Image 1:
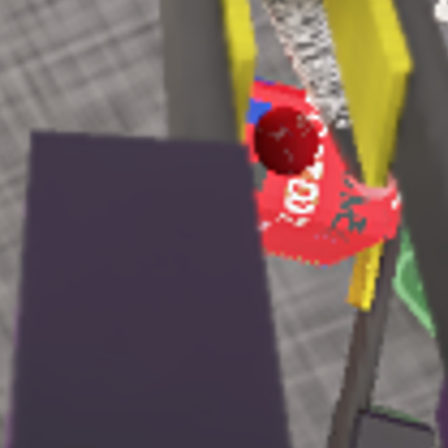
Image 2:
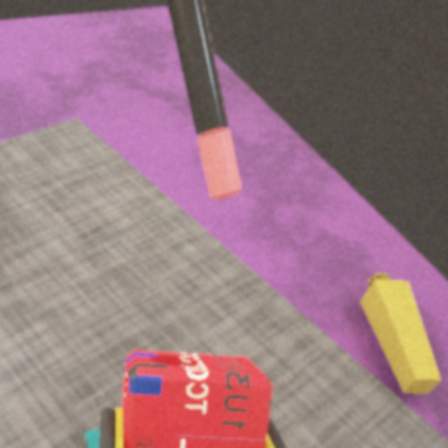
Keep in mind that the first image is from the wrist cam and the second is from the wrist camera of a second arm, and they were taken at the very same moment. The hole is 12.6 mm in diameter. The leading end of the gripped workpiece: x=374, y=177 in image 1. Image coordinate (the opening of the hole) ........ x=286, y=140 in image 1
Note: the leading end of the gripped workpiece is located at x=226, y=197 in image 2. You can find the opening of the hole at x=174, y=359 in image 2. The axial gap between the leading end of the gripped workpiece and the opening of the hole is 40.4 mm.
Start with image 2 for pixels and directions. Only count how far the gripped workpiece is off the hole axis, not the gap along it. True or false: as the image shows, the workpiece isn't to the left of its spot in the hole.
True
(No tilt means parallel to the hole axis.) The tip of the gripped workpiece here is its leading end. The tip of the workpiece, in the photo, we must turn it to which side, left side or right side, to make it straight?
left
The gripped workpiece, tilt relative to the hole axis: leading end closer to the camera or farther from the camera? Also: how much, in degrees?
7° farther
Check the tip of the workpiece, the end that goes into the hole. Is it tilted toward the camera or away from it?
Away from it
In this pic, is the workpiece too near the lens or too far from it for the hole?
Too near
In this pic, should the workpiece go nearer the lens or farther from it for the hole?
Farther
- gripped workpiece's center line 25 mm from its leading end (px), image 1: x=362, y=147
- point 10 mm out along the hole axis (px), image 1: x=299, y=130
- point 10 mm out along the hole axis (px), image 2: x=177, y=321
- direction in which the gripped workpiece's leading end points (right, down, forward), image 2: [0.26, 0.93, 0.27]
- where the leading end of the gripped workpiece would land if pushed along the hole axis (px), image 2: x=208, y=373
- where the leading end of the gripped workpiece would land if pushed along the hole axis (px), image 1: x=312, y=214
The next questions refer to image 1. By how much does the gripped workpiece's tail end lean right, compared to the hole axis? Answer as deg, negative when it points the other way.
-20
